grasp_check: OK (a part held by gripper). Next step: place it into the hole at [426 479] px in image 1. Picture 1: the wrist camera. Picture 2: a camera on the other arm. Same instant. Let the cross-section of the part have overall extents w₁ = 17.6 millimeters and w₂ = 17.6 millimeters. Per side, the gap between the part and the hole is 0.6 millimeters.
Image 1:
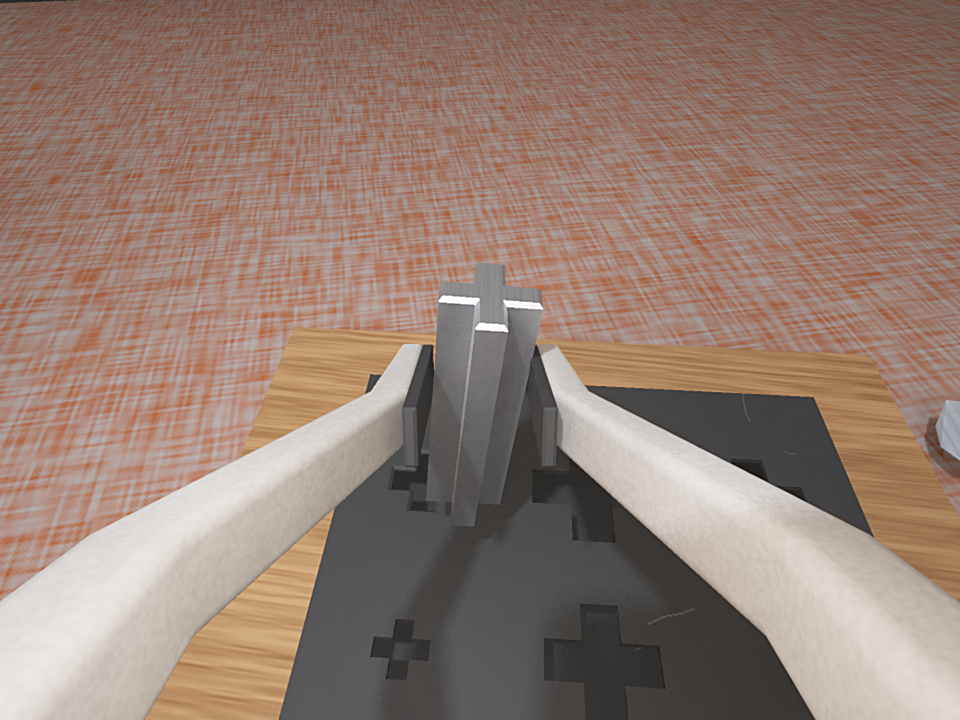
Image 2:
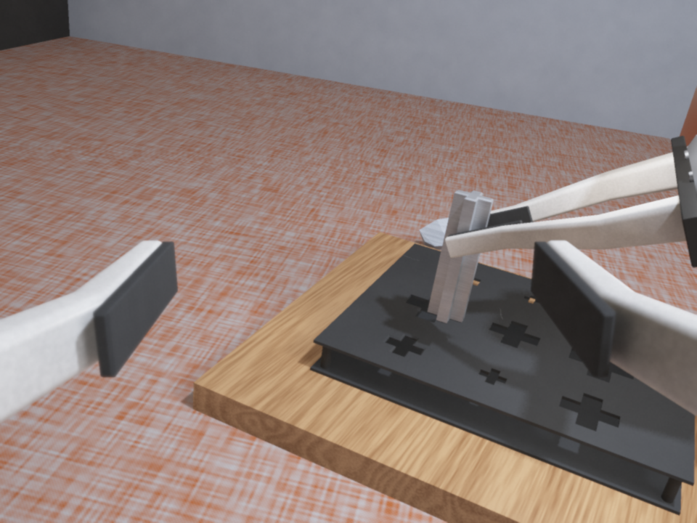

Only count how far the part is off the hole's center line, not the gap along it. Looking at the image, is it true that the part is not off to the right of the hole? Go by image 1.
No
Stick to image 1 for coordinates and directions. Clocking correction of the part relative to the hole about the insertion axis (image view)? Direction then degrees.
CW 4 deg
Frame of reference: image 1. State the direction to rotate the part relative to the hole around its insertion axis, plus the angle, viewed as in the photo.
clockwise, 4°
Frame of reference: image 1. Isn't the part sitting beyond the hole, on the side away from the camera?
No
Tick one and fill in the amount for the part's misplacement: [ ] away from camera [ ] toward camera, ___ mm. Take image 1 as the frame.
Toward camera, 16.2 mm
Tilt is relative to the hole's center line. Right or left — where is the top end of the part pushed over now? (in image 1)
It is pushed over to the right.
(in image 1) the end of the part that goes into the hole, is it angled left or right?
left
